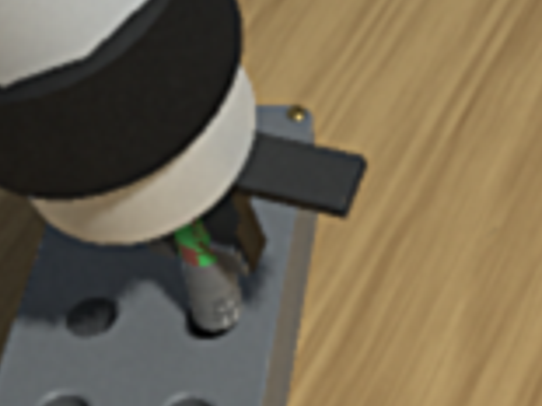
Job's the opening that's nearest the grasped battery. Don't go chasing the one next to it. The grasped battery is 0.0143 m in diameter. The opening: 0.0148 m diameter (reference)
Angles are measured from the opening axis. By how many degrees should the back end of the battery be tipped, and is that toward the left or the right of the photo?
2°, toward the right.
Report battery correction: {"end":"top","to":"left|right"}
{"end":"top","to":"right"}
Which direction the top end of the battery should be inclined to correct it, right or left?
It should be inclined to the right.
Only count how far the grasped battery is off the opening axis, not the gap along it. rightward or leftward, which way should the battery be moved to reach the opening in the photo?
leftward
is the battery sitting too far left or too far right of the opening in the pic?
too far right
